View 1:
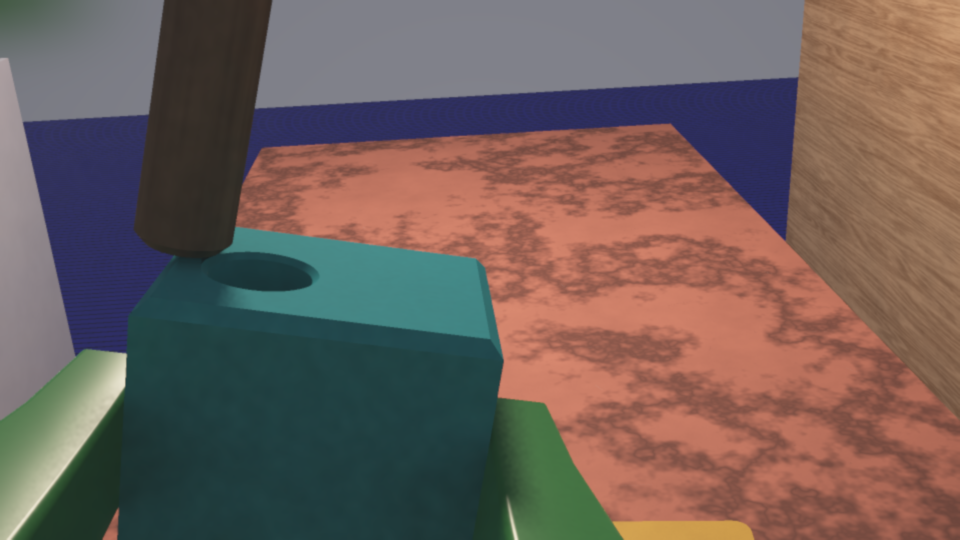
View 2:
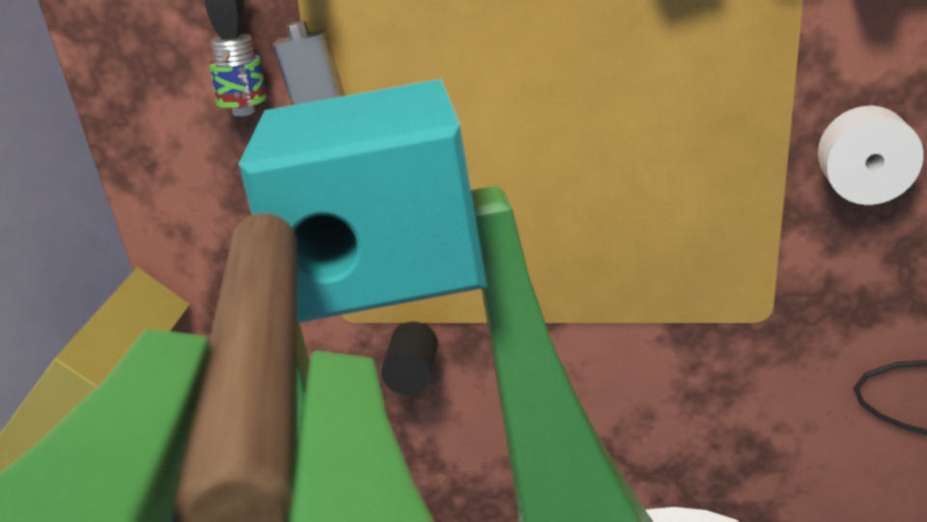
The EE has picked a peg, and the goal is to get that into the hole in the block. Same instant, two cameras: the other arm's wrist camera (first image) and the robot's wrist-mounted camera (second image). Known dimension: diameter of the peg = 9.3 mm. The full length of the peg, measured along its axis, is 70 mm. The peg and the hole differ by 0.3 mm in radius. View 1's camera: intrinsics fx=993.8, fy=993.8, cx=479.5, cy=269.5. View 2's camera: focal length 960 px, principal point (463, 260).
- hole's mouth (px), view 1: (261, 270)
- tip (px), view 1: (182, 244)
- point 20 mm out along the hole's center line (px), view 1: (280, 59)
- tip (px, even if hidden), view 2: (264, 241)
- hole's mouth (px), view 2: (323, 248)
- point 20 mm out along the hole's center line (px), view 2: (316, 301)
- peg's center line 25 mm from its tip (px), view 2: (257, 304)
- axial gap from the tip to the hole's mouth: 0.6 mm
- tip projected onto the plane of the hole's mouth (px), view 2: (264, 240)
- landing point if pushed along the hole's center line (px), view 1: (182, 250)

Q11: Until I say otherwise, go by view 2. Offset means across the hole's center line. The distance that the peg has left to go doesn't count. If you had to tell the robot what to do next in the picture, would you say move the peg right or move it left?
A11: I'd say move it right.

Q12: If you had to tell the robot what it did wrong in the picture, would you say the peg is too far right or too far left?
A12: I'd say it's too far left.

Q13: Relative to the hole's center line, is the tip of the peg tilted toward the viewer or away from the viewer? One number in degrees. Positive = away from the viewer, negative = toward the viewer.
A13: 3

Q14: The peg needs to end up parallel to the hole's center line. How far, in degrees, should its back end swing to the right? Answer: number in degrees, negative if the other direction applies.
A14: -3

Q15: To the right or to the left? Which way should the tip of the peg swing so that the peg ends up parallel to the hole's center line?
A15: right
